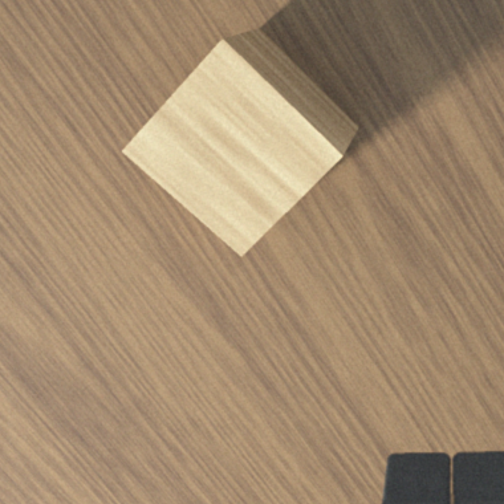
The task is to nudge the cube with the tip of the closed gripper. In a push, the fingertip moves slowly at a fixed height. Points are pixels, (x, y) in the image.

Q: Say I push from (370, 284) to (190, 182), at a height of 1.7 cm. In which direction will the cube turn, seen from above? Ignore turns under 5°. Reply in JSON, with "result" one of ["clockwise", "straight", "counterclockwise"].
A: {"result": "clockwise"}
